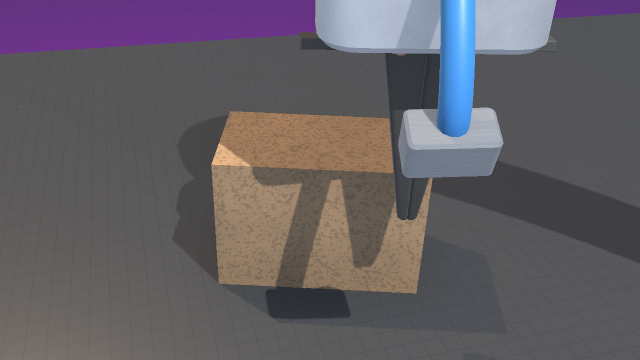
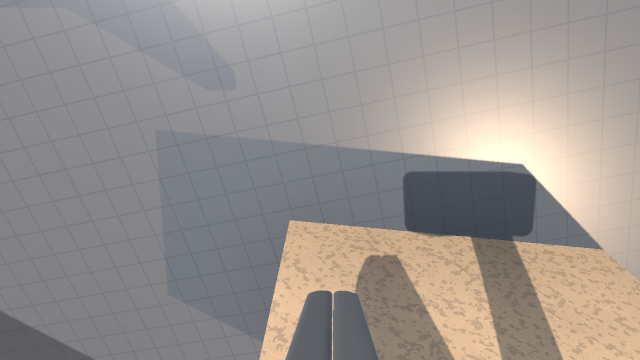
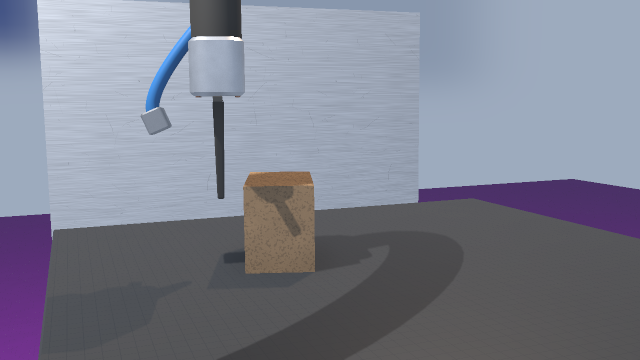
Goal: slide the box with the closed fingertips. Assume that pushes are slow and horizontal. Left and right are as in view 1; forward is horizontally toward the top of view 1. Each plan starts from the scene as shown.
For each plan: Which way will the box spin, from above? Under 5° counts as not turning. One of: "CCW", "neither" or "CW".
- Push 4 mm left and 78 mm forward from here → CCW
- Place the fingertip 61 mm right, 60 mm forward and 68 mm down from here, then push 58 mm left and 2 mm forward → neither
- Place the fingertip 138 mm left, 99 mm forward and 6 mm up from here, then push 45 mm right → CW
